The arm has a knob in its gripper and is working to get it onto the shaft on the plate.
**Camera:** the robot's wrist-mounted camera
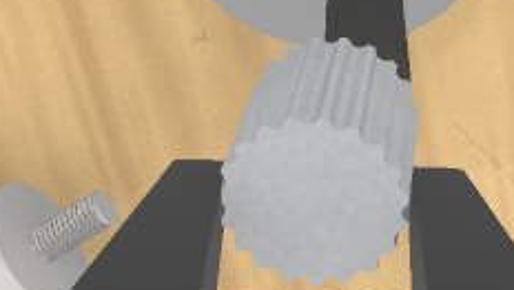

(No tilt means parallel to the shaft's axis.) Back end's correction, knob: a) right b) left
a
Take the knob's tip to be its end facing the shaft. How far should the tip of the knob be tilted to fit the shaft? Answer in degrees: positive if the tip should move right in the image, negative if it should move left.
-5.6°
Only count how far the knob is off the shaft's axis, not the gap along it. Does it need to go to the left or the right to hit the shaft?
right
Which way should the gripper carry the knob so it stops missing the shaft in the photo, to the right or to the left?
It should carry it to the right.
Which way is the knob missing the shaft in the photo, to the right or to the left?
It's missing it to the left.
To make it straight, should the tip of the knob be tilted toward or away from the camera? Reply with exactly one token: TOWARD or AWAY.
TOWARD
